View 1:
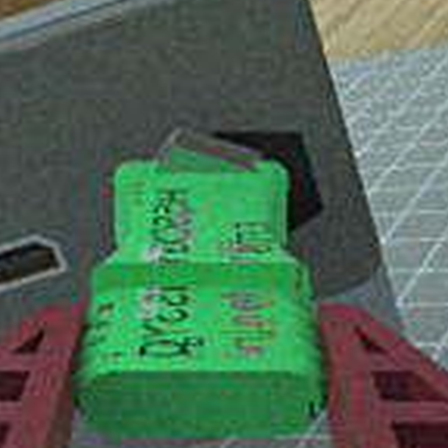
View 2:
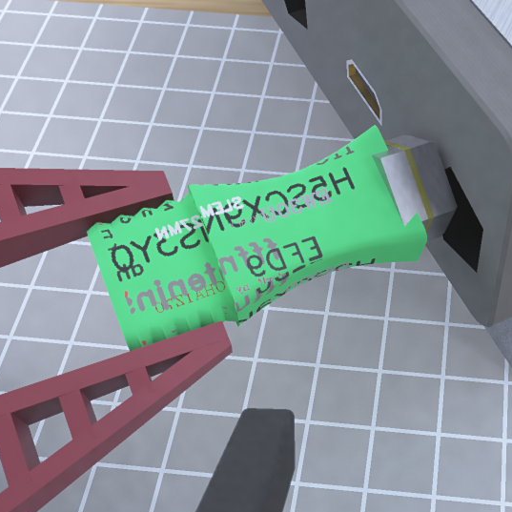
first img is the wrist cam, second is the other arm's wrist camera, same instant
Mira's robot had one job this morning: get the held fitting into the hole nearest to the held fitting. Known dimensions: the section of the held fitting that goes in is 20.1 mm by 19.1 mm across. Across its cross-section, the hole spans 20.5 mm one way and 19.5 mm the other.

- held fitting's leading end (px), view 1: (200, 191)
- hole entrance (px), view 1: (255, 189)
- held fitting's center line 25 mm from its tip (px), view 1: (200, 259)
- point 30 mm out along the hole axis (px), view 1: (276, 269)
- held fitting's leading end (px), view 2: (432, 181)
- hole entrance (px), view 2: (455, 217)
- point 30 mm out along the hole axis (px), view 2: (303, 277)
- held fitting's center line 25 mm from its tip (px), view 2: (304, 225)
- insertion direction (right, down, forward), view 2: [0.89, -0.36, 0.28]
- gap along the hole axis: 1 mm
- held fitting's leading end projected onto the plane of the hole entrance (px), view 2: (436, 180)
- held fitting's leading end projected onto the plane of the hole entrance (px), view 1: (200, 189)
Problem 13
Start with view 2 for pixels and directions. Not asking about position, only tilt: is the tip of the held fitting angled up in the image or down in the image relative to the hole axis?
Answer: down
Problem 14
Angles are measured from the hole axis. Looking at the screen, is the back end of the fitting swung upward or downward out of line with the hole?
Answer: upward
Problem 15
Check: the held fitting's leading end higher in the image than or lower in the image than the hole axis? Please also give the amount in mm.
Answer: 8 mm higher
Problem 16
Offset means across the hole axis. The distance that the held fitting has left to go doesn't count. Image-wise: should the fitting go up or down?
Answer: Down
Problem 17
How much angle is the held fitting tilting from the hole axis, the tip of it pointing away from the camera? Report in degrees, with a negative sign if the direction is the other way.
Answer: -1
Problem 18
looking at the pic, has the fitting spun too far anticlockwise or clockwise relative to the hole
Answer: clockwise
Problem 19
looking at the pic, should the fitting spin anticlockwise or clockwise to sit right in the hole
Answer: anticlockwise
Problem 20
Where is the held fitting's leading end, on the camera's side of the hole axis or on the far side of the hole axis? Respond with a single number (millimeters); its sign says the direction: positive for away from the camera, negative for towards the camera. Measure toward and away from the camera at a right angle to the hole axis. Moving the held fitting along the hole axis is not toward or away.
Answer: 2
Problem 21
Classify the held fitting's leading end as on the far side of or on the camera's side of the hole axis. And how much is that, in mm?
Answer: 2 mm to the far side
